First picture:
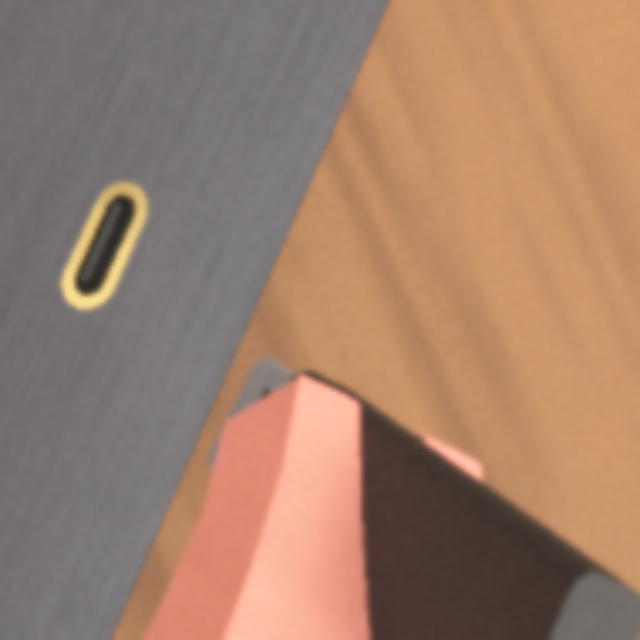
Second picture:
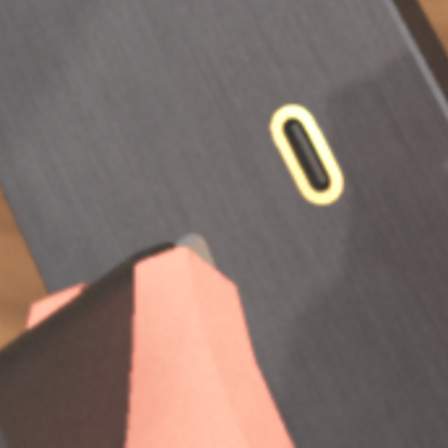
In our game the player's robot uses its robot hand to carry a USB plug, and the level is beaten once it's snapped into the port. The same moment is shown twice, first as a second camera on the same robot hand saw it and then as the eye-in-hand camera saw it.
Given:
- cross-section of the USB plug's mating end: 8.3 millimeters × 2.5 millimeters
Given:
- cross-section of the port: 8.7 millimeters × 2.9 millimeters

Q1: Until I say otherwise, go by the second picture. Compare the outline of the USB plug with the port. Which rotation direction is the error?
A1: Clockwise
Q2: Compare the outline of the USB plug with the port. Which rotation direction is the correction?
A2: Counterclockwise
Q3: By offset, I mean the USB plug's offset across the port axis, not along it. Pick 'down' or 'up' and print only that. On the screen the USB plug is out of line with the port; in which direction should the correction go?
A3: up
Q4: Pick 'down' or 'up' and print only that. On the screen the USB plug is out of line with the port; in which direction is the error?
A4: down
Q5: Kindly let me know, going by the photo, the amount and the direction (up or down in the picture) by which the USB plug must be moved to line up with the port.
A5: Up, 4 mm
